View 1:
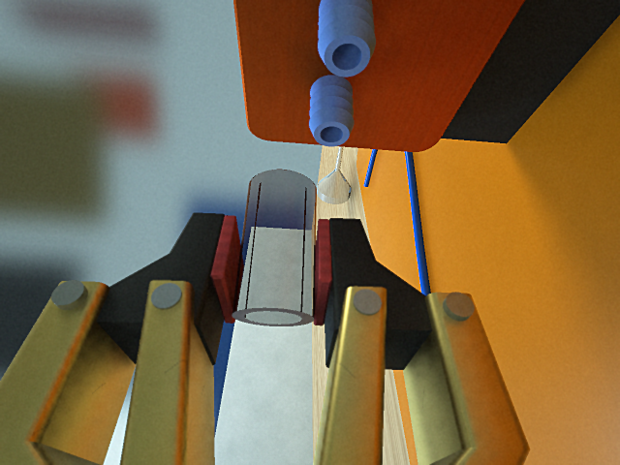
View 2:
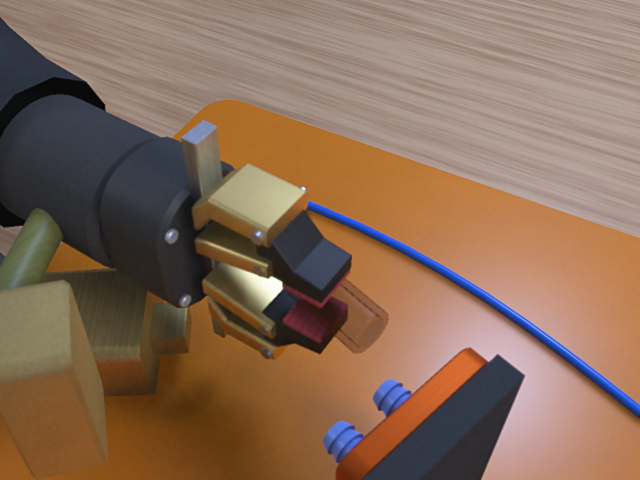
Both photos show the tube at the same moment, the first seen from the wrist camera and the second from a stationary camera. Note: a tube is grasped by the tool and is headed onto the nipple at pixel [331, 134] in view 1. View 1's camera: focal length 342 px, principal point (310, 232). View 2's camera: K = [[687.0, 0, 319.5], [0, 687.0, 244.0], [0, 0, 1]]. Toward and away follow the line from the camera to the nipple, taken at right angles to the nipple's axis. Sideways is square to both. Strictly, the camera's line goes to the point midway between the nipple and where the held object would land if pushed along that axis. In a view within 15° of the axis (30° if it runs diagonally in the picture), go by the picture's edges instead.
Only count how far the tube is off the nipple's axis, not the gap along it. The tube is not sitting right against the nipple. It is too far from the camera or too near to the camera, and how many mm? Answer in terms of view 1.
Too far from the camera, by 6.2 mm.

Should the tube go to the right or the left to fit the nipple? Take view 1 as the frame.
It should go to the right.
